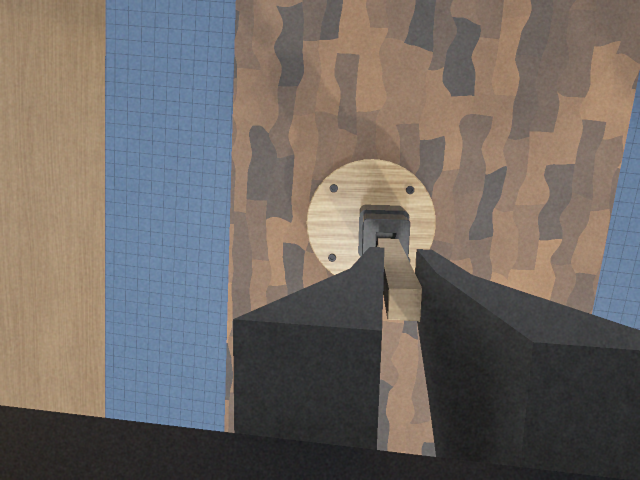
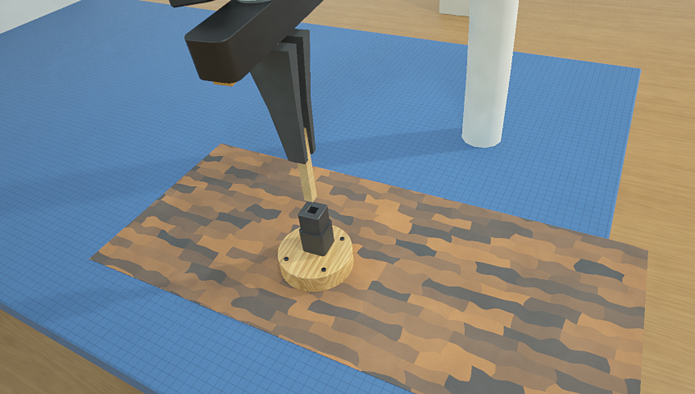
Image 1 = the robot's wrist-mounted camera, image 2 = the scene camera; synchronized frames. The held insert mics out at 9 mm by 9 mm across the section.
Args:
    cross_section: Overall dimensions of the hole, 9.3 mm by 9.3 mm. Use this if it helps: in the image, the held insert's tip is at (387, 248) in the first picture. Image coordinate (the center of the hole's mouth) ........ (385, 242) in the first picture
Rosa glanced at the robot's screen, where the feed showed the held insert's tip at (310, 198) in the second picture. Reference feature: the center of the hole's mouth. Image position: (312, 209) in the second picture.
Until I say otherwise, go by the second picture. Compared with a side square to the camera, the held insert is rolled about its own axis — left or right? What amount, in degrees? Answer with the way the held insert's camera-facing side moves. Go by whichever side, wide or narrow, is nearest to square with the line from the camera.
Hard to tell from this view: somewhere between 41° left and 3° left. A closer look or another angle would help.

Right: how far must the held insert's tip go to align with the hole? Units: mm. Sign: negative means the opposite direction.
-0.1

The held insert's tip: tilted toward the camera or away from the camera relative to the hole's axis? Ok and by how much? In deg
0°

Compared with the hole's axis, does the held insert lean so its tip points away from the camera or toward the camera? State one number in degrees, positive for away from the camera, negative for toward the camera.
0

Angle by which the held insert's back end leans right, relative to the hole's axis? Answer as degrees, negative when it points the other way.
0
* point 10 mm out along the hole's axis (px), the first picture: (387, 246)
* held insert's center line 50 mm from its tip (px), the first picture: (396, 278)
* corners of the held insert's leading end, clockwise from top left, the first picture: (378, 238), (398, 238), (397, 258), (377, 257)
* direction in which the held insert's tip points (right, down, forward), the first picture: [0.10, -0.18, 0.98]
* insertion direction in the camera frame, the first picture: [0.10, -0.18, 0.98]
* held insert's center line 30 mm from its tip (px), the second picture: (306, 173)
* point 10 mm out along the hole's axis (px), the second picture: (311, 201)
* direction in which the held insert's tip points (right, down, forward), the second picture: [0.07, 0.75, 0.66]
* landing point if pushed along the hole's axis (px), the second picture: (312, 209)
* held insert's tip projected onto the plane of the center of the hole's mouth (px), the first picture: (385, 242)
